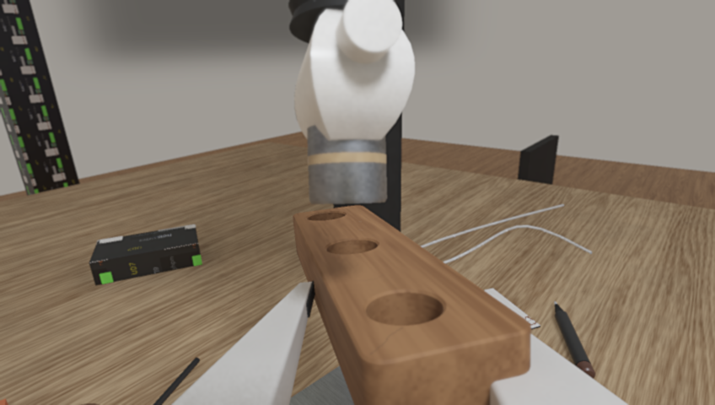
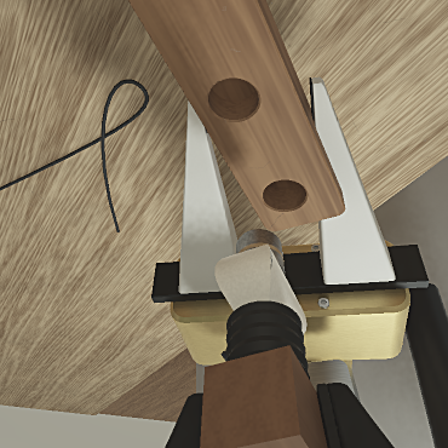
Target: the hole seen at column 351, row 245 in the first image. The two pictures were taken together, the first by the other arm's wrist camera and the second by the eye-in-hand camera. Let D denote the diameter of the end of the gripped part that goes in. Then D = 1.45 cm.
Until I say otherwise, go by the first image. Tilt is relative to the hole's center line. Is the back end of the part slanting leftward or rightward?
It slants rightward.

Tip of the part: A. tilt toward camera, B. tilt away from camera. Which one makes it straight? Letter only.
B

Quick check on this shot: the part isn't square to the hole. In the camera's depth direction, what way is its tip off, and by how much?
Toward the camera, 10°

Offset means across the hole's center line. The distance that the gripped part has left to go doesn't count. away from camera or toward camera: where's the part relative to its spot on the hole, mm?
toward camera, 42 mm

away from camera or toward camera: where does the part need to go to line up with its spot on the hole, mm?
away from camera, 42 mm
